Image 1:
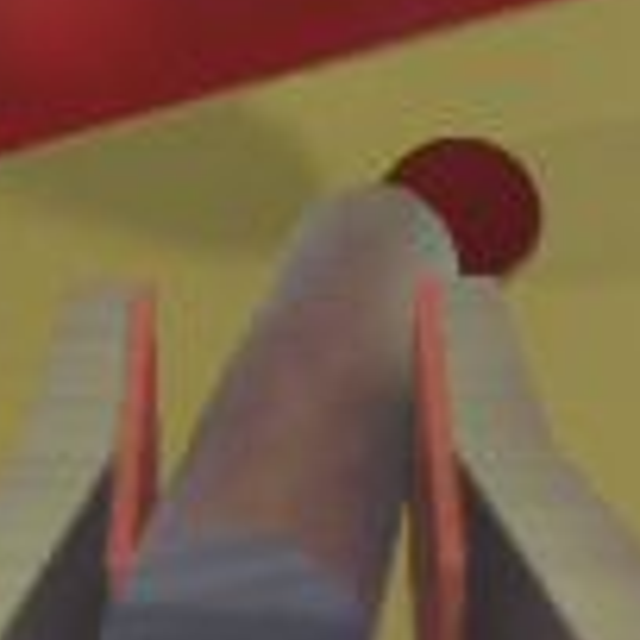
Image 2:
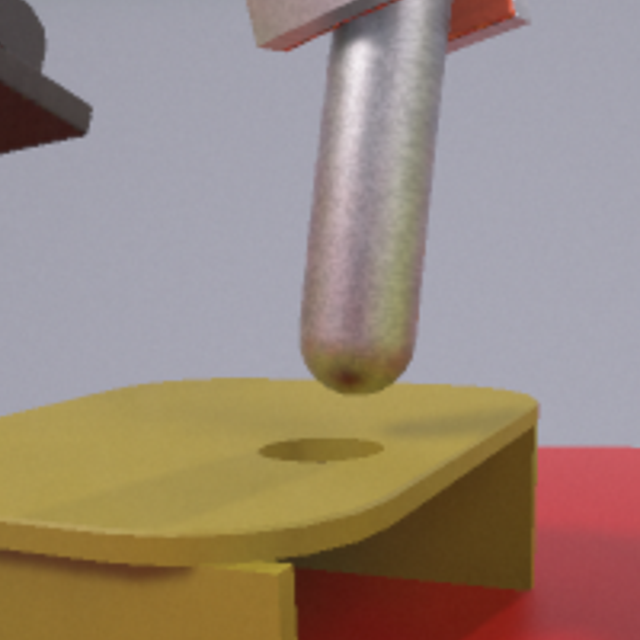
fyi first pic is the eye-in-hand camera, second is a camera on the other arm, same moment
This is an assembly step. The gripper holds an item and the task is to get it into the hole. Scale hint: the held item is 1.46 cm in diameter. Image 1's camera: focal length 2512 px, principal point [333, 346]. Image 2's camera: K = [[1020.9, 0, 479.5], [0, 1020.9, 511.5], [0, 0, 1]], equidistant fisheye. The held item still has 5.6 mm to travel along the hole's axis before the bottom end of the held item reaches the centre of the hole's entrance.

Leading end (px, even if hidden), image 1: [377, 248]
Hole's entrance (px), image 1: [457, 219]
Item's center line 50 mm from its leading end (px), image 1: [309, 440]
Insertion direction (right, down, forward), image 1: [-0.02, -0.32, 0.95]
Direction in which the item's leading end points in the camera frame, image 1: [0.11, -0.29, 0.95]
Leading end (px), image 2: [352, 394]
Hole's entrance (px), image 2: [320, 449]
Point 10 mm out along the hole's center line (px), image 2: [319, 364]
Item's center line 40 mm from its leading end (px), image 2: [384, 78]
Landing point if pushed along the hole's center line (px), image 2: [352, 439]
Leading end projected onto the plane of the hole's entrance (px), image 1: [375, 230]
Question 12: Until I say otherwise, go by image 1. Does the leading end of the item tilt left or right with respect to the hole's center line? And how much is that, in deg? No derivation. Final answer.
Right, 7 degrees
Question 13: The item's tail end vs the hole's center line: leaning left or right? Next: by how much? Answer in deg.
Left, 7 degrees
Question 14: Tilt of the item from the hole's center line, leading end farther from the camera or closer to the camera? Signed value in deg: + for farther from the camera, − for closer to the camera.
3
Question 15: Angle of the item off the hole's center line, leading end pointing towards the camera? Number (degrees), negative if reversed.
-3
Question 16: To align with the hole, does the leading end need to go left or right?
Right
